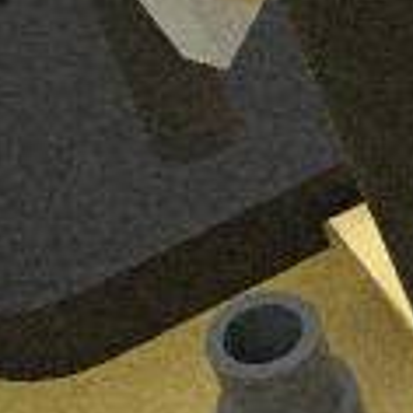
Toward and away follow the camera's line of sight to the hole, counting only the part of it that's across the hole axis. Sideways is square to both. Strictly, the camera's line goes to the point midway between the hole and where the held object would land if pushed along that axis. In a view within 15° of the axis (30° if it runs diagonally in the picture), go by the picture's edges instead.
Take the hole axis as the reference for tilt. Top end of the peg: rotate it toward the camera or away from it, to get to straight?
Toward
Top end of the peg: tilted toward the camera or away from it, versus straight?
Away
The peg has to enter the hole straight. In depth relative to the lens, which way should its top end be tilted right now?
Toward the lens
